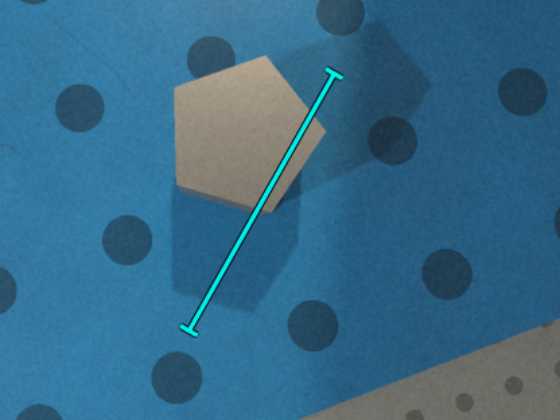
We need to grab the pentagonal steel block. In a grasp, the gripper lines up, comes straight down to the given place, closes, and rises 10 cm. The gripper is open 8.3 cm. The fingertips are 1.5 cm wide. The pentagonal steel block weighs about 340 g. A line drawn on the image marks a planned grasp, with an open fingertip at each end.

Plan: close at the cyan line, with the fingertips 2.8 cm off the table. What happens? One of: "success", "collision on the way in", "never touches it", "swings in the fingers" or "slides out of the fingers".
success
